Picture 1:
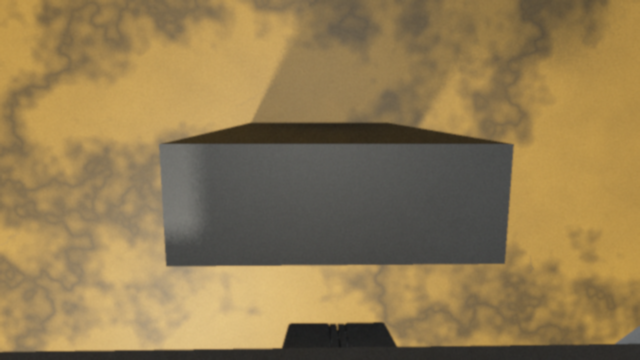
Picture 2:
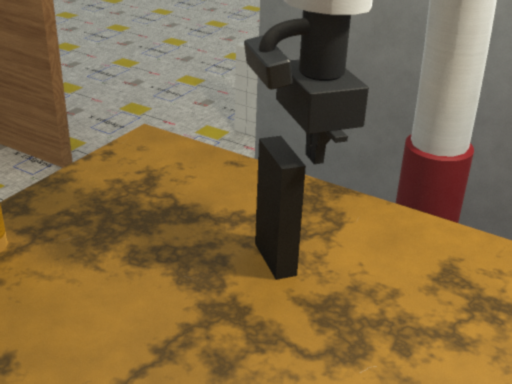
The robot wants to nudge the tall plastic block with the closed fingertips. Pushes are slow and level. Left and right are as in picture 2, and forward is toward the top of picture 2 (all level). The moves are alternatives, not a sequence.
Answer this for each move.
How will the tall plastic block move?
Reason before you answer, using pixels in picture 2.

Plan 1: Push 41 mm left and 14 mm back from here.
Center of mass: (278, 208)
Path: (314, 158) to (272, 164)
The push is 113 mm up, and the edge of the base is 12 mm past the center of mass.
Tipping takes table friction over about 0.1, and most tables have more.
Answer: It starts to tip over.

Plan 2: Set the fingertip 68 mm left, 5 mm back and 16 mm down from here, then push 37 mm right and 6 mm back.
Center of mass: (278, 208)
Path: (244, 173) to (282, 177)
The push is 98 mm up, and the edge of the base is 13 mm past the center of mass.
Tipping takes table friction over about 0.1, and most tables have more.
Answer: It starts to tip over.
